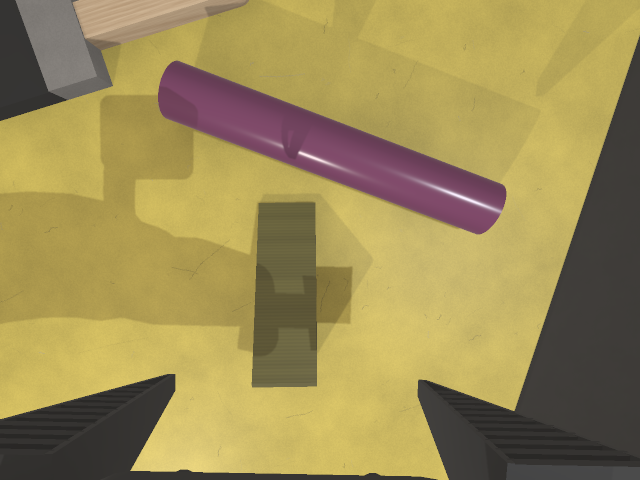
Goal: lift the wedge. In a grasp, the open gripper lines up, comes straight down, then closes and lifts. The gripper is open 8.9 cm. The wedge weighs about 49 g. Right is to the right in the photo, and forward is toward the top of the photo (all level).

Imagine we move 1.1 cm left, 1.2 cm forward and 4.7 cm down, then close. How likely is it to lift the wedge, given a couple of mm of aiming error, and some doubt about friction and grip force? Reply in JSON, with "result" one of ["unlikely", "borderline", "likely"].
{"result": "borderline"}
